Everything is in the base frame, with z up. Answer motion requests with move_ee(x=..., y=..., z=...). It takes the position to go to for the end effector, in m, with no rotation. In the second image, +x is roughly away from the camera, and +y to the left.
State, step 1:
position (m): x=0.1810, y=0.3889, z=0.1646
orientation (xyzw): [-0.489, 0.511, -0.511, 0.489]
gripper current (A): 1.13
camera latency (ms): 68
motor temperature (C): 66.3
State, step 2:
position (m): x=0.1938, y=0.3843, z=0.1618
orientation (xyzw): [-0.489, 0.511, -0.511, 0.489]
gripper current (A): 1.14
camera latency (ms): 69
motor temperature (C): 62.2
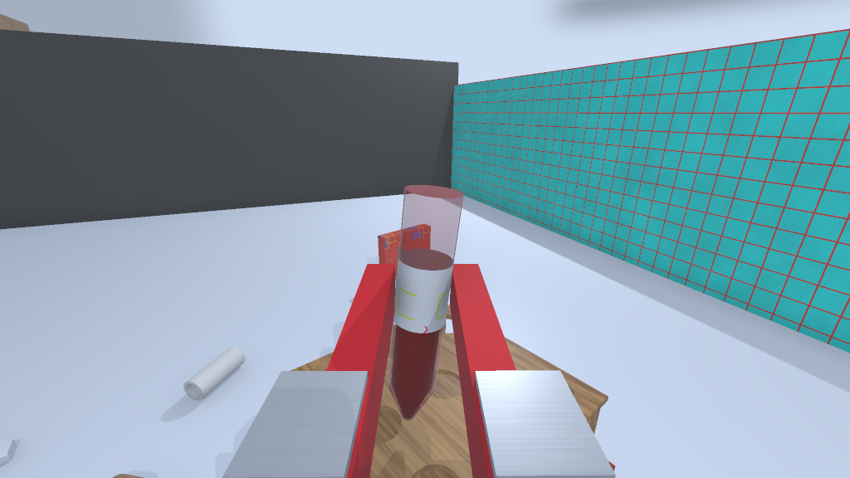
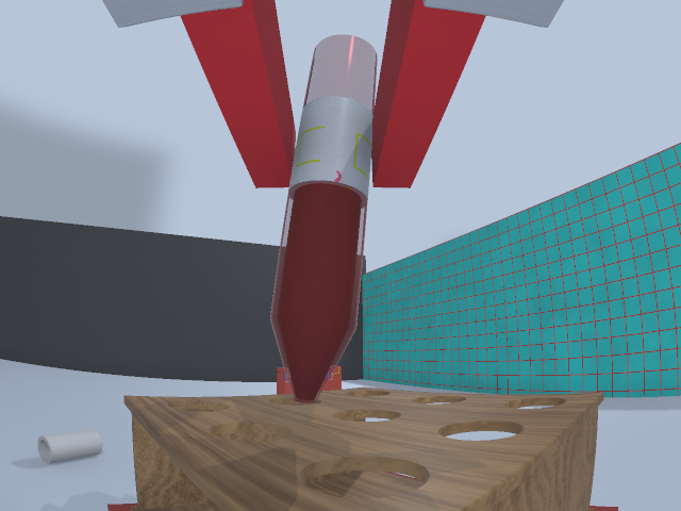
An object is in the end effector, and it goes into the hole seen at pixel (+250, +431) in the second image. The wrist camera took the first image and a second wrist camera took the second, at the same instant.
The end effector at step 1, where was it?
x=0.1810, y=0.3889, z=0.1646
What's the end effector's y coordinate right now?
0.3843 m
